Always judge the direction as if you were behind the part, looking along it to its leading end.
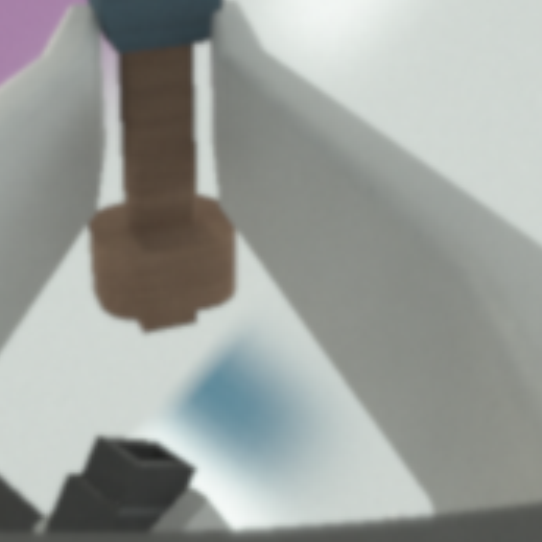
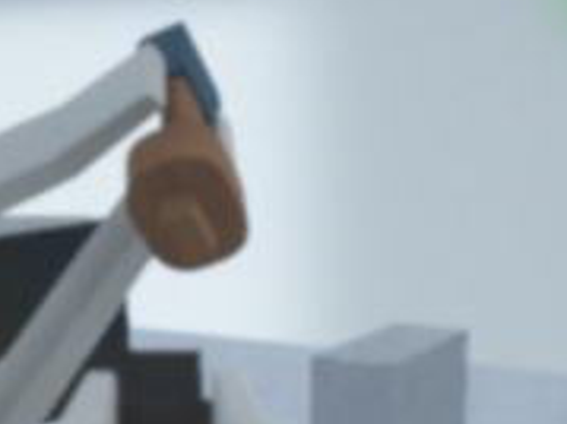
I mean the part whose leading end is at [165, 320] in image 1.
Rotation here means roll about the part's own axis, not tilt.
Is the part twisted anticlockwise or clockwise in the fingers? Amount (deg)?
17° anticlockwise

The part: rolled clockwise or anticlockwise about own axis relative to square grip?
anticlockwise

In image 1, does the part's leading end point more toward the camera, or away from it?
away
